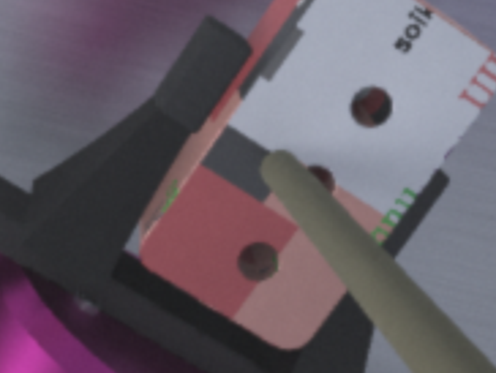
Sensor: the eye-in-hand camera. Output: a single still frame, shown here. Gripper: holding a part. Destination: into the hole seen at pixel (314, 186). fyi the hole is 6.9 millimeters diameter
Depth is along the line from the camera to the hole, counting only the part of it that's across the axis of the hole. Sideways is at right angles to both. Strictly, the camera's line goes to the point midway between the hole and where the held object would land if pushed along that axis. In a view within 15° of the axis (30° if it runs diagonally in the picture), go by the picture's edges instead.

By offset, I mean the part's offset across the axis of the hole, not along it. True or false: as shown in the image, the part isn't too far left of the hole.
False

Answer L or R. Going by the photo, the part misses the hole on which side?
L

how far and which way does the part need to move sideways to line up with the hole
4.1 mm right

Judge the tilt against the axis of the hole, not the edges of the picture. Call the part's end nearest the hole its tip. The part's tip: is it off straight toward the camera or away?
Away, by 3.3°.

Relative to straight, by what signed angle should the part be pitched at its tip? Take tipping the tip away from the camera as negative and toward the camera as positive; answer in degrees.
+3.3°

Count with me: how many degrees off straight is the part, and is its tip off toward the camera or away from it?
3.3 degrees, away from the camera.

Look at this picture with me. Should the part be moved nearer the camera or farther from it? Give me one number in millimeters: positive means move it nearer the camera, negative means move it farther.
-6.2 mm

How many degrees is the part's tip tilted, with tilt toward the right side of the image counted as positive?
-6.3°

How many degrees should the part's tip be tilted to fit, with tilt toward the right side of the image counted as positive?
6.3°
